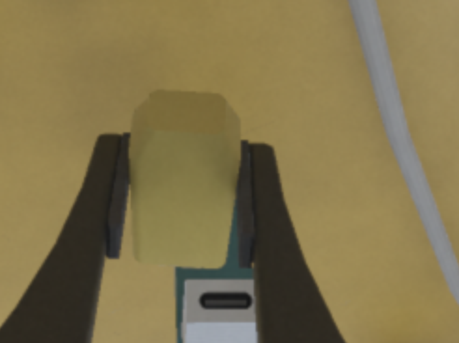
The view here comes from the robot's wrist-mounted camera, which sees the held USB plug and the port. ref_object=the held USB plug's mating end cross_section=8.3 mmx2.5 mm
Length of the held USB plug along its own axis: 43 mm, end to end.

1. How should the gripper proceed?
Turn the held USB plug 4.8° counterclockwise, as seen from its tail end. Shift the held USB plug 8.0 mm right and 0.9 mm toward the camera. Then guide it straight in.
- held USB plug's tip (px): (178, 259)
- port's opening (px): (225, 300)
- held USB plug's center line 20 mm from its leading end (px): (182, 200)
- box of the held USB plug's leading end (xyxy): [152, 250, 205, 268]
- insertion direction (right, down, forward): [0.01, 0.64, 0.76]
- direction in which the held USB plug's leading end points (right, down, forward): [0.01, 0.64, 0.76]
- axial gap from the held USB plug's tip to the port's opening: 11.6 mm
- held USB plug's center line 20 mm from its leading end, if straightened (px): (182, 200)
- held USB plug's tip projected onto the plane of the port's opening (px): (177, 288)
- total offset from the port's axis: 8.0 mm
